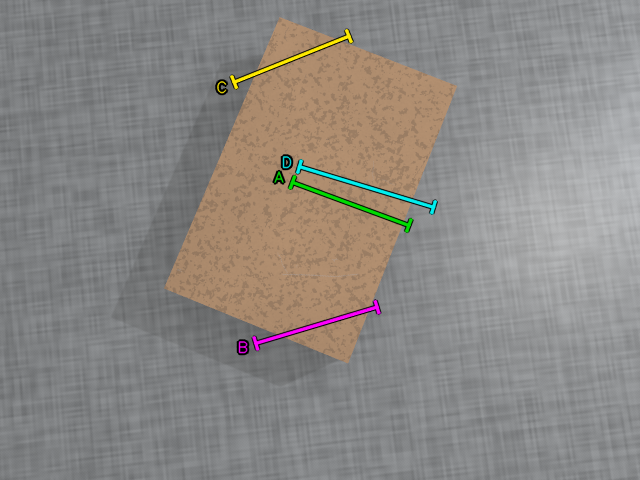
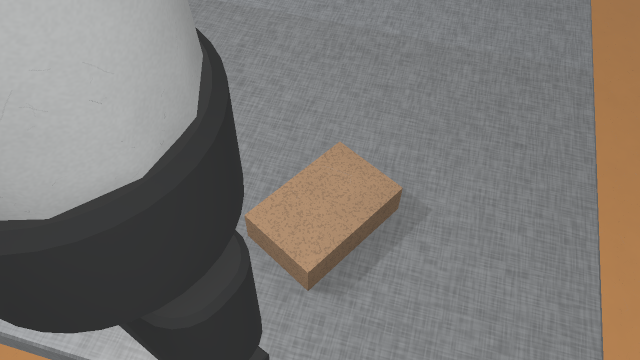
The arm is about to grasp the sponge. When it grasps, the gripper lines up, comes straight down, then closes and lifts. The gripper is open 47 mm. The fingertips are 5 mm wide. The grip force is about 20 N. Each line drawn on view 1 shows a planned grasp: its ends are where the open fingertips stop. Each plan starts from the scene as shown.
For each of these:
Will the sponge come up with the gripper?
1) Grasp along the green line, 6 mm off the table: No
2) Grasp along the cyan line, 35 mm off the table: No
